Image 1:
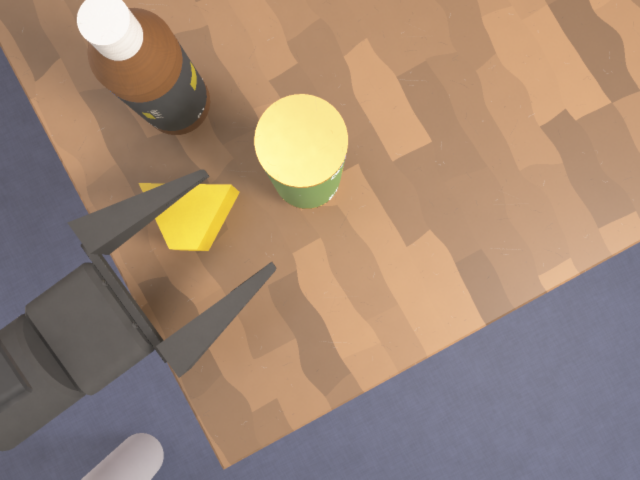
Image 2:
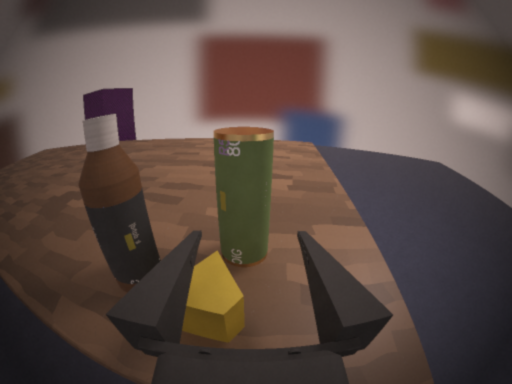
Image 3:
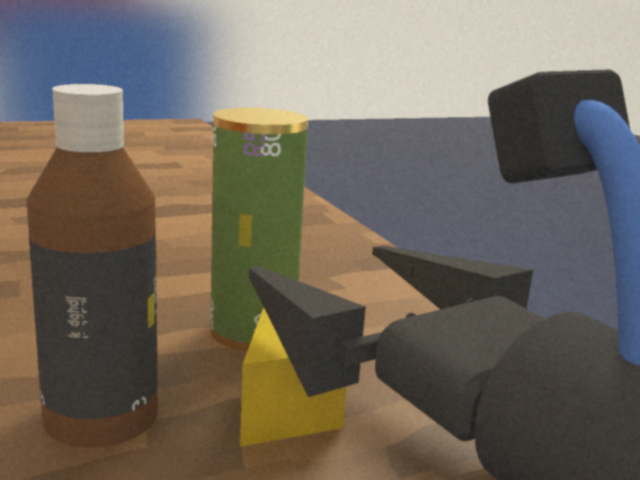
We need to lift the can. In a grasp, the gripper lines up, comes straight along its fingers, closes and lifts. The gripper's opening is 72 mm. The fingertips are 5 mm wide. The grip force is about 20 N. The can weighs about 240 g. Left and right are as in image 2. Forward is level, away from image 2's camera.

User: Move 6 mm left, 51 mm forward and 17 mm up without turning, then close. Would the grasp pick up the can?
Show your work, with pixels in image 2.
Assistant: Open fingertips: [205, 185] and [283, 186]
Their height above the table: 84 mm
Way in: clear.
The fingers overlap it by 20 mm from their tips.
Width at the pads: 50 mm
Once gripped, the pads press on it about 15° from head-on.
Weight: about 240 g
Center of mass: [243, 198]
The pads can hold that.
Answer: Yes

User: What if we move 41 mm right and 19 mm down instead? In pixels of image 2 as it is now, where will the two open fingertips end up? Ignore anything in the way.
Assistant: [255, 253] and [340, 250]

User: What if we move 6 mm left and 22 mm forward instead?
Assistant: [200, 217] and [286, 218]
